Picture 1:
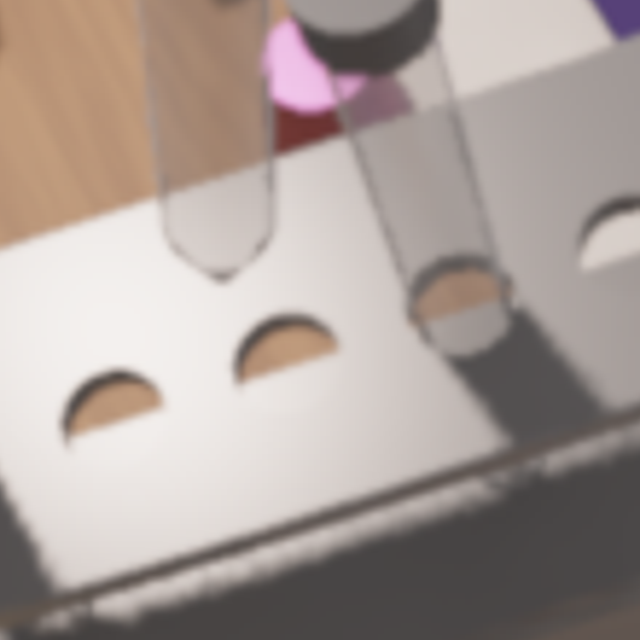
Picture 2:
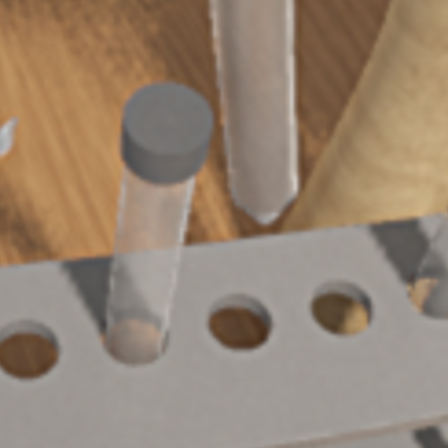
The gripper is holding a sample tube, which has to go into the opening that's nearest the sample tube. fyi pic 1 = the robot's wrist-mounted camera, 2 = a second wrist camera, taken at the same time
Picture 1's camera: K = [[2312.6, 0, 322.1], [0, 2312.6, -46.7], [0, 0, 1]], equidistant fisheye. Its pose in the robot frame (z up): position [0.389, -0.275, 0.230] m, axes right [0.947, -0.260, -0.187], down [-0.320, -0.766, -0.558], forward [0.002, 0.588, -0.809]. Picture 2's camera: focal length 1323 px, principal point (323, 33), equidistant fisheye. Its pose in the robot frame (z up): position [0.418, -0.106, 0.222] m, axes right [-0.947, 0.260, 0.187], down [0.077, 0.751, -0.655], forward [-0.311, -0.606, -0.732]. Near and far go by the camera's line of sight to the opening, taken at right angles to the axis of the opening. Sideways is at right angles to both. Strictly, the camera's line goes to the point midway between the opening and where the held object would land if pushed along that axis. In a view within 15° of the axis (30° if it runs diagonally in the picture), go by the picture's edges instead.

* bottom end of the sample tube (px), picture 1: (222, 273)
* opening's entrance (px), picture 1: (286, 361)
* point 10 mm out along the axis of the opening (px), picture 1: (260, 310)
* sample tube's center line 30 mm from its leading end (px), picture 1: (205, 31)
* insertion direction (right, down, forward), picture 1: [0.19, 0.56, 0.81]
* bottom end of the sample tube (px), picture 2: (265, 216)
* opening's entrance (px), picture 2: (240, 322)
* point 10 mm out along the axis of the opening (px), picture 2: (250, 286)
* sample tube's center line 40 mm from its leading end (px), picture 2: (252, 21)
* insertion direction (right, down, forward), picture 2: [-0.19, 0.66, 0.73]
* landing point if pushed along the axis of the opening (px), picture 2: (241, 303)
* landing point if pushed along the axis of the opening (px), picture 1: (284, 395)
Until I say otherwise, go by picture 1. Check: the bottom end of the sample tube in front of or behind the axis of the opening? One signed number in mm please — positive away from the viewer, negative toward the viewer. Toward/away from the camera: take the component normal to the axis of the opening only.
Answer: -2.7
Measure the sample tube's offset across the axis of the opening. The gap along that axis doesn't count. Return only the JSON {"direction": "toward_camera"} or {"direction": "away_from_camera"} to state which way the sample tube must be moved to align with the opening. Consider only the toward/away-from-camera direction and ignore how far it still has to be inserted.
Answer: {"direction": "away_from_camera"}
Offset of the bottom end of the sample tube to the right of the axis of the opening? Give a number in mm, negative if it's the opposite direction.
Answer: -1.4
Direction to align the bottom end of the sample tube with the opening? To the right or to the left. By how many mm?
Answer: right, 1.4 mm
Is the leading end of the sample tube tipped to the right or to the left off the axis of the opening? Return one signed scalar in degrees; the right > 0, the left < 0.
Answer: -11.3
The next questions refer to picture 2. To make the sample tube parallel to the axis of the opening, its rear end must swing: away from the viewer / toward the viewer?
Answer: away
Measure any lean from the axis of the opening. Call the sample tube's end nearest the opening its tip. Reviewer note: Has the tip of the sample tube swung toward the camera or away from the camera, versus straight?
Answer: The tip has swung 5.8° away from the camera.
